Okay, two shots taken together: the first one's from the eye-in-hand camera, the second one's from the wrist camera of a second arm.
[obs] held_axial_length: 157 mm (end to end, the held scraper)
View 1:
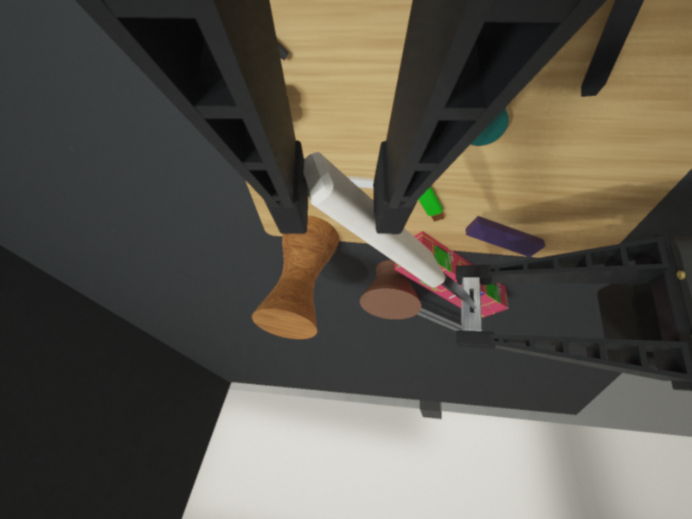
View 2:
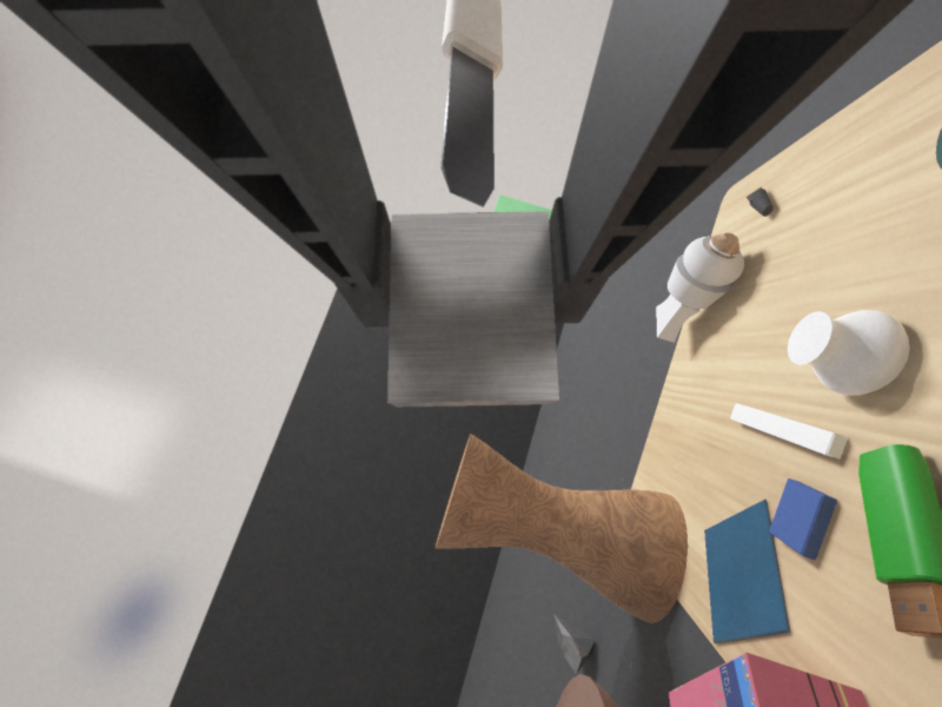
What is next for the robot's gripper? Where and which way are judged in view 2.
Tilt the held scraper's rear end 20° towards the camera, pivoting on its tip. Turn it 28° clockwise, as seen from its rear end. Move the held scraper 2.3 mm right. Then slide it straight in.
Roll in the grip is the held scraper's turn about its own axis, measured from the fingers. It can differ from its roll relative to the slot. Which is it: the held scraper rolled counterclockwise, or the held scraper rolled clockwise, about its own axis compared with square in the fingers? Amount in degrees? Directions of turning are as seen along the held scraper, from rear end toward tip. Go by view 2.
20° counterclockwise
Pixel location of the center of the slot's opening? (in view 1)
[471, 300]
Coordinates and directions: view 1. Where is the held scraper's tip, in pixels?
[472, 301]
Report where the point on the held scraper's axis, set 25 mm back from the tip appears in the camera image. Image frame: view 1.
[459, 291]
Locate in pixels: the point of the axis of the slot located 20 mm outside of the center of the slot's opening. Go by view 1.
[473, 293]
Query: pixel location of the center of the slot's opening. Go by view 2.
[477, 223]
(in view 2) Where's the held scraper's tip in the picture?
[467, 199]
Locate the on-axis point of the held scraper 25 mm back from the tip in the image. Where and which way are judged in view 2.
[469, 138]
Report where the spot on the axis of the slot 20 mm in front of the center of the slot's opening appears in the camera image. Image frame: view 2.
[475, 150]
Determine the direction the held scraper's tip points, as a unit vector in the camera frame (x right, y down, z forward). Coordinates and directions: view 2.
[-0.02, 0.86, -0.51]
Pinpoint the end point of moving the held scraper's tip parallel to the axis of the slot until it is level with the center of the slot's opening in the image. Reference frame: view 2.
[467, 223]
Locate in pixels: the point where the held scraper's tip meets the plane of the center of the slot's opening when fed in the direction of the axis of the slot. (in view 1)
[472, 303]
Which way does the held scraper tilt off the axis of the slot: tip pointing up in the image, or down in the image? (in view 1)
Down
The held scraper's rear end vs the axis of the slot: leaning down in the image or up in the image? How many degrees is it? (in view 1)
4° up
